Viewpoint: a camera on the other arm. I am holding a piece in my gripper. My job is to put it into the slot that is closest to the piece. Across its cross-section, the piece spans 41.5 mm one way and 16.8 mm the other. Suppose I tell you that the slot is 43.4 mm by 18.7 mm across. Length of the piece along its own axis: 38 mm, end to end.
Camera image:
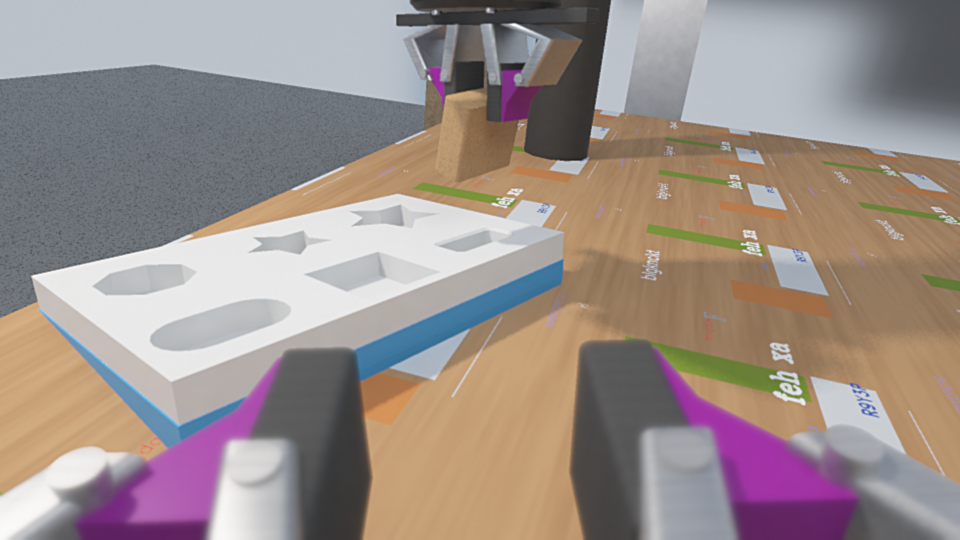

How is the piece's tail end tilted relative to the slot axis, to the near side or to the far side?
near side
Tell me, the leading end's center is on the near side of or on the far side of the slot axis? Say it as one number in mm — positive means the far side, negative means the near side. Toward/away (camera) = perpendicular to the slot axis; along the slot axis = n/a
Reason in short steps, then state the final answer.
Leading end at (473, 167), slot at (475, 238)
Gap along the axis ≈ 37.1 mm
Pushed straight in, it lands at (472, 235)
Its miss has a component of 3.6 px to the far side
Scale that way ≈ 0.55 px/mm
Offset = 3.6 / 0.55 = 6.5 mm
=> 6.5
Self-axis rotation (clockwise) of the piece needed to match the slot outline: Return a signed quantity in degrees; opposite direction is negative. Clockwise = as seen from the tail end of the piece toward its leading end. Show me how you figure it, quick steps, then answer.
Across its leading end, its midline runs from (461, 160) to (484, 173)
Matched to the slot, that would run from (461, 160) to (485, 173)
So it's rolled about 1° clockwise
=> -1
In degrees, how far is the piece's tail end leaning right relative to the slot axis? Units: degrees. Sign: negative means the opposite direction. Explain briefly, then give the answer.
Leading end at (473, 167)
30 mm back along its center line: (483, 112)
If it were straight, that would be at (473, 107)
The difference has a component of 9.8 px right
At about 2.0 px/mm, that's 9.8 / 2.0 = 4.9 mm
Its tail end leans asin(4.9 / 30) = 9° that way, so its leading end points left
=> 9
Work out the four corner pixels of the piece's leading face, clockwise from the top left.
(433, 169), (488, 152), (510, 165), (456, 183)
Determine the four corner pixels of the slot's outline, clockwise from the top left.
(434, 244), (488, 227), (514, 233), (461, 252)
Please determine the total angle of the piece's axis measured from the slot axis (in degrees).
18
